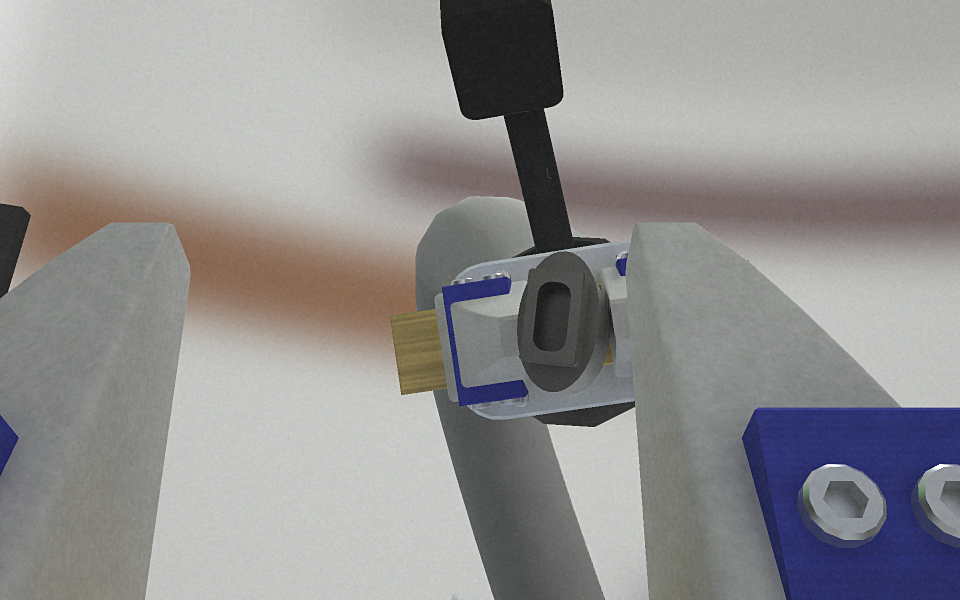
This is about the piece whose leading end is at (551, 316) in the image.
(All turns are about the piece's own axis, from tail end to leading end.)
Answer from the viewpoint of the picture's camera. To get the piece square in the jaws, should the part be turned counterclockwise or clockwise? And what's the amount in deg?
Counterclockwise, 15°
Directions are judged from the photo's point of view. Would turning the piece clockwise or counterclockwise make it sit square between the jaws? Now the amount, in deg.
Counterclockwise, 15°
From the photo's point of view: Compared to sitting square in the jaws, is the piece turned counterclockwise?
No
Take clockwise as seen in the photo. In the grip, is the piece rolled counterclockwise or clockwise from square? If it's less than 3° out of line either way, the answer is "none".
Clockwise
